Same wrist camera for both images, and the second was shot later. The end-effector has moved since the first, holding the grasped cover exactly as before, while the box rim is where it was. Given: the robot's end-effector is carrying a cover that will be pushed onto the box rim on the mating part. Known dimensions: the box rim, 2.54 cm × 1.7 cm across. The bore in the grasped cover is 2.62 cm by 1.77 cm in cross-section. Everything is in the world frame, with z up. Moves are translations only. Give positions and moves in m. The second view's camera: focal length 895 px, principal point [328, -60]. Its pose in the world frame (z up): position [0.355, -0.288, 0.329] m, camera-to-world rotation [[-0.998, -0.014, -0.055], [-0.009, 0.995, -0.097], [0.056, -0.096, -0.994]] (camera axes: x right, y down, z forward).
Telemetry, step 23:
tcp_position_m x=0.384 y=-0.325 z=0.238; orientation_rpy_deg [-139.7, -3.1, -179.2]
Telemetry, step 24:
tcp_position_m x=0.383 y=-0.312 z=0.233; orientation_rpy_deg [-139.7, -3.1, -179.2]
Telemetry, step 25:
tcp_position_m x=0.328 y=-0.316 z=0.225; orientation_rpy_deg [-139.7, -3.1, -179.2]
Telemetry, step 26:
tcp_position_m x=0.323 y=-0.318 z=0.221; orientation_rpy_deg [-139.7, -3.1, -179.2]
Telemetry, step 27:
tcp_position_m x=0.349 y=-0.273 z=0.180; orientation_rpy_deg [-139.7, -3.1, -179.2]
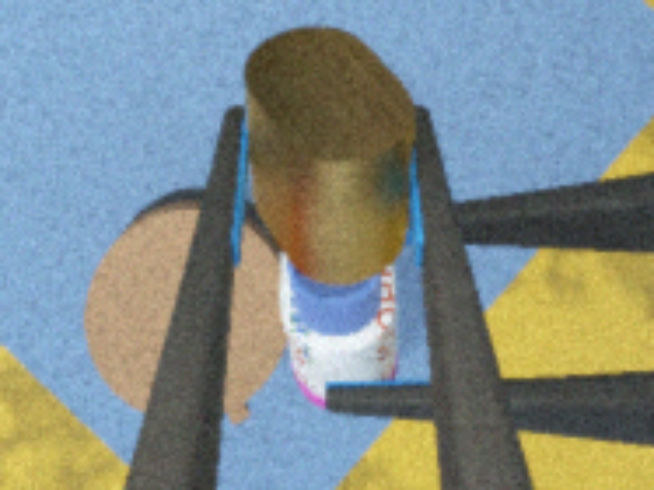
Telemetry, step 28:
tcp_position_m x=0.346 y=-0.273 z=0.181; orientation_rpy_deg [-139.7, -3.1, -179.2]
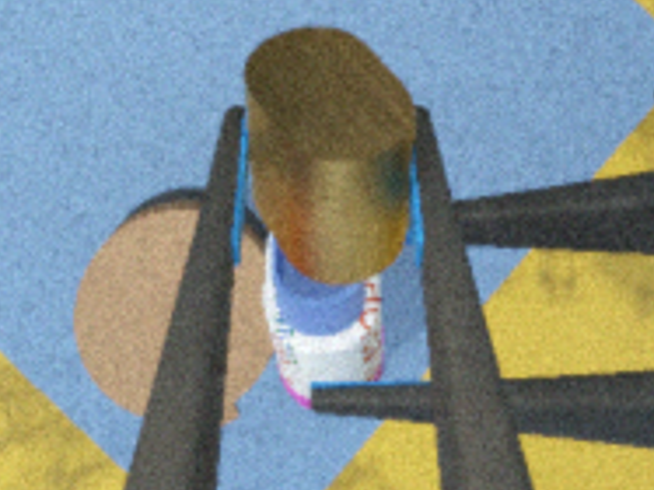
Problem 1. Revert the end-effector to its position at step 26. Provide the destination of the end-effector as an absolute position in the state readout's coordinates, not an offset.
x=0.323 y=-0.318 z=0.221

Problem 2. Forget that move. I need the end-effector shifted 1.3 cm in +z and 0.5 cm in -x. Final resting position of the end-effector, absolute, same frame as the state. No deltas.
x=0.341 y=-0.273 z=0.194
